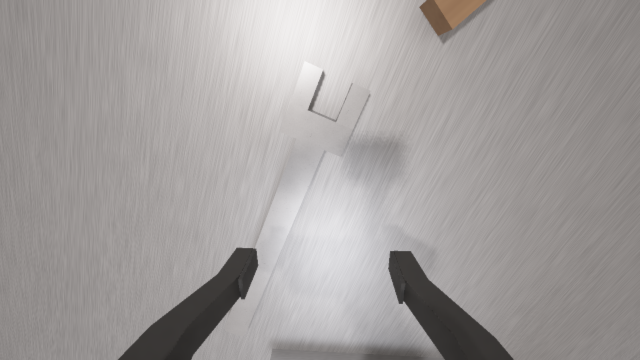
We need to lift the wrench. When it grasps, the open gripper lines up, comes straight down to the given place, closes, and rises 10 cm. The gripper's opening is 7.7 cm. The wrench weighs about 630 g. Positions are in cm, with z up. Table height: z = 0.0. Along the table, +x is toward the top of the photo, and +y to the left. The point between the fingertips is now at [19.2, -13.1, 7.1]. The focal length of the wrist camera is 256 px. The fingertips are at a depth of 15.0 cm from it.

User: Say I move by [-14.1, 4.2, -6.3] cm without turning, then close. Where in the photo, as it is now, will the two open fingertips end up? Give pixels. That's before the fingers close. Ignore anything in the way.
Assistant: [245, 331] and [320, 333]

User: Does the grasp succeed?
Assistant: No.
